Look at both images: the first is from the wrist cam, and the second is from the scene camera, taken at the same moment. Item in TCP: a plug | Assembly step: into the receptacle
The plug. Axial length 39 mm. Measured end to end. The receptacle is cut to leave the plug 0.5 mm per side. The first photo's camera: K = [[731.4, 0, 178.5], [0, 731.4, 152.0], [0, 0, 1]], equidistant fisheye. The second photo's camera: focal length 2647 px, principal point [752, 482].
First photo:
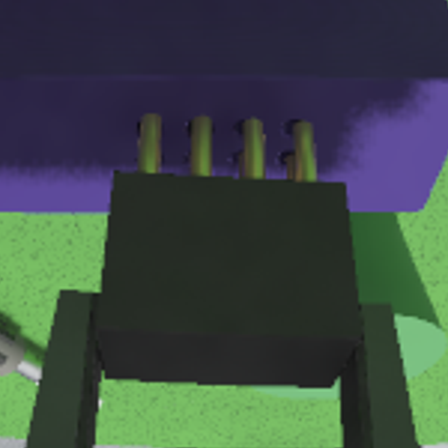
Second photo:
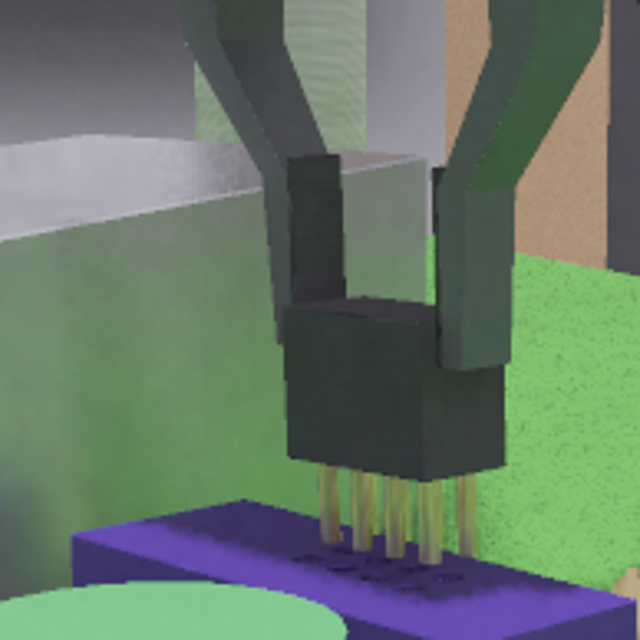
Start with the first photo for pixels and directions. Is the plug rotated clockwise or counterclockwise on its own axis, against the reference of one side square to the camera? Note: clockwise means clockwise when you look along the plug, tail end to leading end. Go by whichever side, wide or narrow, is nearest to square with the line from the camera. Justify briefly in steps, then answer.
Across its leading end, its midline runs from [144, 136] to [306, 144]
Square to the camera, that would run from [144, 140] to [307, 140]
So it's rolled about 5° clockwise
=> clockwise

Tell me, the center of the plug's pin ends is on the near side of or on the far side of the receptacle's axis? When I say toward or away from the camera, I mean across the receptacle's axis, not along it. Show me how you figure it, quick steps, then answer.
The first photo: leading end at [225, 140], receptacle at [221, 145]
The second photo: leading end at [398, 548], receptacle at [377, 568]
Let g be the gap along the axis, d the offset away from the first photo's camera, and s the offset to the right in the first photo
s ≈ 0.7 mm
In the first photo it looks -0.7 mm out along the axis: 0.77 g + 0.64 d = -0.7
In the second photo it looks 3.2 mm out along the axis: 0.97 g - 0.19 d - 0.17 s = 3.2
Solving: g = 2.6 mm, d = -4.2 mm
=> near side

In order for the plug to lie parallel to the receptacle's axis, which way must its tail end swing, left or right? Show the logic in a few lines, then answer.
Leading end at [225, 140]
30 mm back along its center line: [225, 305]
If it were straight, that would be at [235, 306]
The difference has a component of 9.8 px left
At about 7.27 px/mm, that's 9.8 / 7.27 = 1.3 mm
Its tail end leans asin(1.3 / 30) = 2° that way, so its leading end points right
=> right

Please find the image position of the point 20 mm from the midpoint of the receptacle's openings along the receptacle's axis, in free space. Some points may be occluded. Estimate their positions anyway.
[227, 245]

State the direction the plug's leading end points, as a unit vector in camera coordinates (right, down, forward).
[0.04, -0.77, 0.64]

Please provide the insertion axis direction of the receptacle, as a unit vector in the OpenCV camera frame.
[-0.01, -0.77, 0.64]

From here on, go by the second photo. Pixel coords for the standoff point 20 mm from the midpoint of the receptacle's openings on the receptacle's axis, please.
[376, 445]

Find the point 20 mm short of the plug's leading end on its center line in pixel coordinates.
[394, 424]

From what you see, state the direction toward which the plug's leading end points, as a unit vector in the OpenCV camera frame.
[0.01, 0.98, 0.19]

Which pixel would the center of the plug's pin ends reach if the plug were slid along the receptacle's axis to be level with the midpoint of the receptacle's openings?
[399, 563]

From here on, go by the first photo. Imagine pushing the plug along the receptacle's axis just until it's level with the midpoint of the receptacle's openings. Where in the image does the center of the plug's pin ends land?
[225, 128]
